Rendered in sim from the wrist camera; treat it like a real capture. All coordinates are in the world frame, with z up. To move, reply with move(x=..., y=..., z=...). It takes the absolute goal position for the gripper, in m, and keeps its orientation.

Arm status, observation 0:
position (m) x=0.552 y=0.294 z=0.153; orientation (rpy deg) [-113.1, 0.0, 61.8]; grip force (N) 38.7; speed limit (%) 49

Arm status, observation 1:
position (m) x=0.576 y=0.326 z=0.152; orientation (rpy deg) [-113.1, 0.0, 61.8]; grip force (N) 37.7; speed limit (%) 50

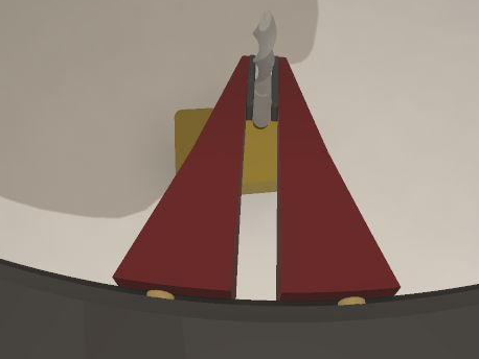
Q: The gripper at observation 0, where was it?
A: x=0.552 y=0.294 z=0.153
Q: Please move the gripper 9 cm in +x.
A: move(x=0.666, y=0.326, z=0.152)
